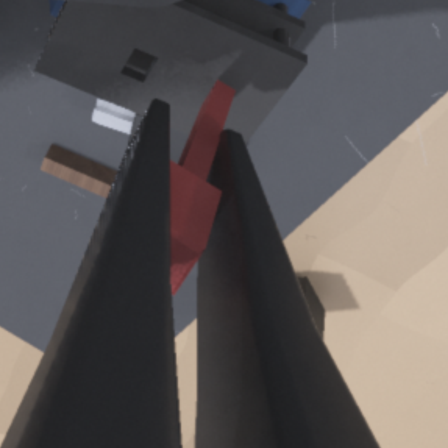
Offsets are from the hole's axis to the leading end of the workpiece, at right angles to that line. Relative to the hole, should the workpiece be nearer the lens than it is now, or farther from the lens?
Nearer
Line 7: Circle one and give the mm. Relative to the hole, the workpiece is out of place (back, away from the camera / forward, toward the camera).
Back, away from the camera, 5.0 mm
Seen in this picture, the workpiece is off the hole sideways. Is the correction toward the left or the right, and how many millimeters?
Toward the left, 24.9 mm
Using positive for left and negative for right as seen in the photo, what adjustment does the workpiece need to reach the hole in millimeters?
+24.9 mm
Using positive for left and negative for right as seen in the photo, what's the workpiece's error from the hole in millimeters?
-24.9 mm
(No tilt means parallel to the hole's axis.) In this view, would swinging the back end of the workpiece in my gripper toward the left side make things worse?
Yes
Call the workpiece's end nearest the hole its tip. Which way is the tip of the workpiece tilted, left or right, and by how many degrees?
Right, 9 degrees
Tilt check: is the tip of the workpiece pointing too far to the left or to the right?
right
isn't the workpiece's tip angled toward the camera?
no
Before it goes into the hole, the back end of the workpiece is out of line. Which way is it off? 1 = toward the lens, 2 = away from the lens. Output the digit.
1
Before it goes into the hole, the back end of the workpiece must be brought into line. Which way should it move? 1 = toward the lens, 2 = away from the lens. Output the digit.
2
